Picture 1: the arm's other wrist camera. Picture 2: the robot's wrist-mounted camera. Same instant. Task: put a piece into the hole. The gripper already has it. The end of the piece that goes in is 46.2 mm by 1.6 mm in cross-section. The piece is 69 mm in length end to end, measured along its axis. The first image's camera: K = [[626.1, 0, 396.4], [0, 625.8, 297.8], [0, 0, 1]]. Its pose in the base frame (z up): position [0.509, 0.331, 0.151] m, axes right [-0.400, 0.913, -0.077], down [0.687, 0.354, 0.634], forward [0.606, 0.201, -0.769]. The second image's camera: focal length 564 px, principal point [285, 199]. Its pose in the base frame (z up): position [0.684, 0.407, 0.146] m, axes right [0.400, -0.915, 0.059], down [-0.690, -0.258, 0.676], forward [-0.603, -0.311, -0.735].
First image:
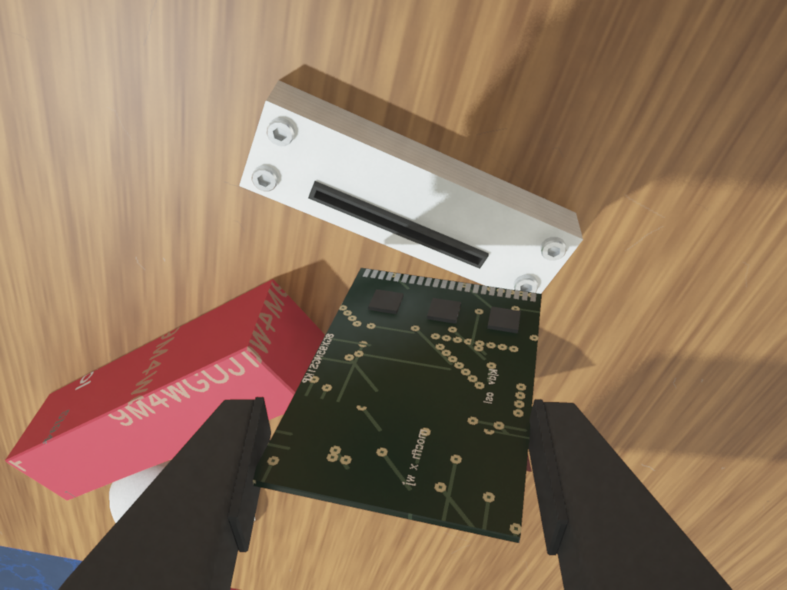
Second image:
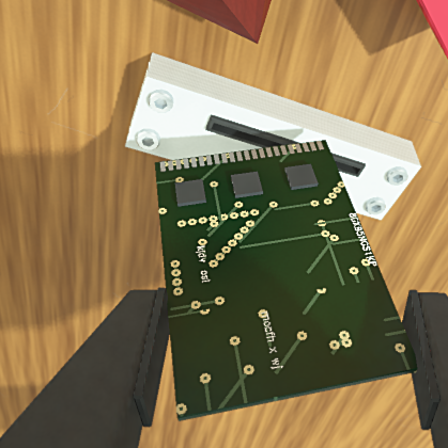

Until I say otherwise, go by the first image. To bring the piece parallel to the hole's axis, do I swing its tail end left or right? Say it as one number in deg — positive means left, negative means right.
-9
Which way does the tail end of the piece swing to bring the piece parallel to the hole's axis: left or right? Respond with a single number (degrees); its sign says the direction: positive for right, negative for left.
9
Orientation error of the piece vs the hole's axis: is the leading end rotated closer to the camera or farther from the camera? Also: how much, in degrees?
farther, 3°
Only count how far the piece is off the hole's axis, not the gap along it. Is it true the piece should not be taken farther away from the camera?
Yes
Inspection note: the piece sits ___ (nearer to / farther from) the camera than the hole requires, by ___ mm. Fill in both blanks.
Farther from, 7.8 mm
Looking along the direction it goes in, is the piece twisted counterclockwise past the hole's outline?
Yes.
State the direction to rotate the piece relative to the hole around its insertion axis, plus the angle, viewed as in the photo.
clockwise, 23°
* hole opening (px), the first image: [400, 228]
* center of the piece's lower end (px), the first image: [448, 282]
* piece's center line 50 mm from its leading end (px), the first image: [405, 426]
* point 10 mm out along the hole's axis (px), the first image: [397, 251]
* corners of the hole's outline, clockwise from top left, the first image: [316, 189], [482, 258], [478, 265], [313, 197]
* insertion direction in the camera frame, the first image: [0.08, -0.63, 0.77]
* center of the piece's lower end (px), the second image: [242, 152]
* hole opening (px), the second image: [288, 149]
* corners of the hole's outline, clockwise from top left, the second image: [213, 122], [360, 168], [357, 174], [210, 129]
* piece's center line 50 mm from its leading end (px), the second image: [281, 308]
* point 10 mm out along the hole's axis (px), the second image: [291, 171]
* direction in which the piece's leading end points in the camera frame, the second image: [-0.21, -0.71, 0.67]
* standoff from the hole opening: 11.0 mm
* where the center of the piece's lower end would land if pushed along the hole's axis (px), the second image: [242, 128]
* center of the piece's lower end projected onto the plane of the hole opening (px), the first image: [449, 256]
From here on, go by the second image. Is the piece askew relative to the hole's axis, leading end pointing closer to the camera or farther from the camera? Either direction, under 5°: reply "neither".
neither
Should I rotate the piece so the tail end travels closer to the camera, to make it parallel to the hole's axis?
yes
